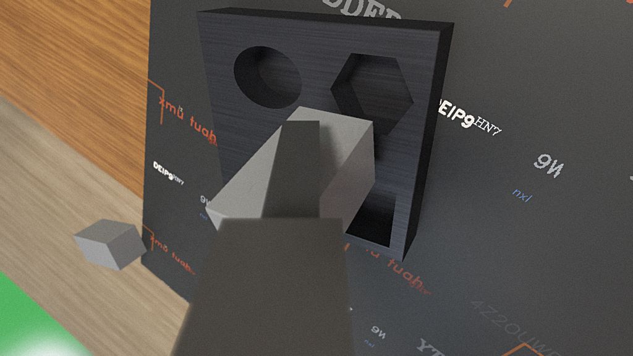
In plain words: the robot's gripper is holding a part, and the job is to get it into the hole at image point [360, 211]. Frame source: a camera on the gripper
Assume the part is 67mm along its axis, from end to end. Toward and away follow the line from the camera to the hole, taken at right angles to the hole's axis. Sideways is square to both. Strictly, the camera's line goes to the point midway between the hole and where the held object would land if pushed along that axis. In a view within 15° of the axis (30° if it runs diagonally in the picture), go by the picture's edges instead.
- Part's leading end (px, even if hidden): (339, 144)
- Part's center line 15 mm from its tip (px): (324, 164)
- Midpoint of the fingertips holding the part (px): (303, 193)
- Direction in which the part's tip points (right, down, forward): [0.48, -0.67, 0.56]
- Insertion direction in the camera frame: [0.48, -0.45, 0.75]
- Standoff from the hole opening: 11 mm
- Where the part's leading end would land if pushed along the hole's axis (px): (349, 135)
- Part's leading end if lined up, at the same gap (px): (352, 222)

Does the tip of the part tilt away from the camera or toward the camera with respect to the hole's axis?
Toward

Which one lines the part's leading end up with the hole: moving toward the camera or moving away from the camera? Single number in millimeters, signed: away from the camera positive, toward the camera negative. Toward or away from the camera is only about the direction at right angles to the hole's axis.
31

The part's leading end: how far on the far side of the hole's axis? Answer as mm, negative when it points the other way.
-31

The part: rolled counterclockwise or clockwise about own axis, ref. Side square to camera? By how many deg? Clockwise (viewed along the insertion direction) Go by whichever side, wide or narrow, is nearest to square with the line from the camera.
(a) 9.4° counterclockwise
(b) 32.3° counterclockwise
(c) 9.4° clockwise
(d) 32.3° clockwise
b
